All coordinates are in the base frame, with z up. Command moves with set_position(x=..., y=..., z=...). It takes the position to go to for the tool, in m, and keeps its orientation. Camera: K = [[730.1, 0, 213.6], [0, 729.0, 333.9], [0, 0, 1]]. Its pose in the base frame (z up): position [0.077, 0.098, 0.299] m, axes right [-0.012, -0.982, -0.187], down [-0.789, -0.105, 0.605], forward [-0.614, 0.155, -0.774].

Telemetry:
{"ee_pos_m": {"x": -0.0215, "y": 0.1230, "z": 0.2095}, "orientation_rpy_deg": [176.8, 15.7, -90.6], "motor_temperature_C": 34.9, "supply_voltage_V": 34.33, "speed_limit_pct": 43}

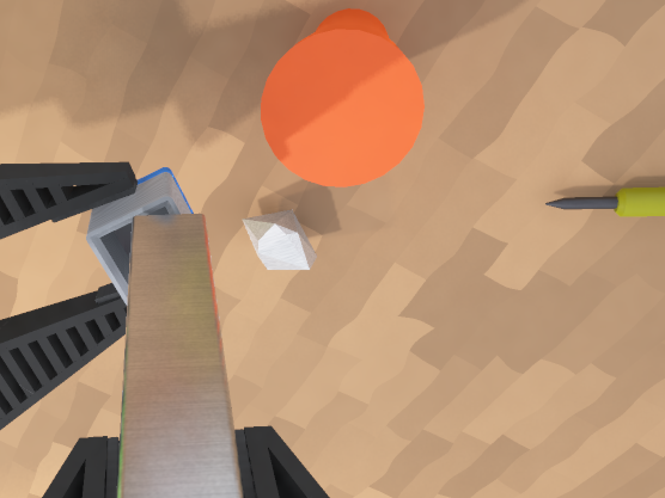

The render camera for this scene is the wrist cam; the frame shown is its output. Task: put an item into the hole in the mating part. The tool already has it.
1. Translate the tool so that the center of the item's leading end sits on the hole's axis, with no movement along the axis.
set_position(x=-0.0244, y=0.1287, z=0.2114)
